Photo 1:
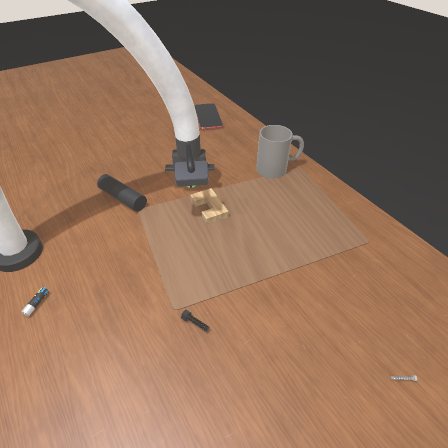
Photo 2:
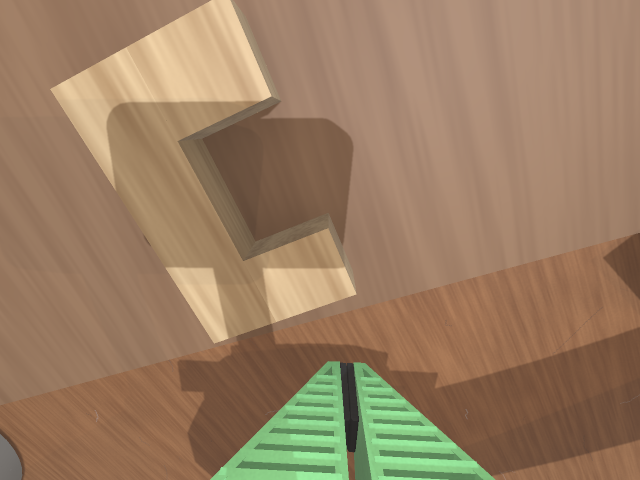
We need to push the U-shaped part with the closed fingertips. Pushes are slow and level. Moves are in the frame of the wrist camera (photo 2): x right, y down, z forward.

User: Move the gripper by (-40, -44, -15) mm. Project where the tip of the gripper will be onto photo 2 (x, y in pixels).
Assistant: (224, 258)

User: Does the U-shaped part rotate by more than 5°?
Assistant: Yes.
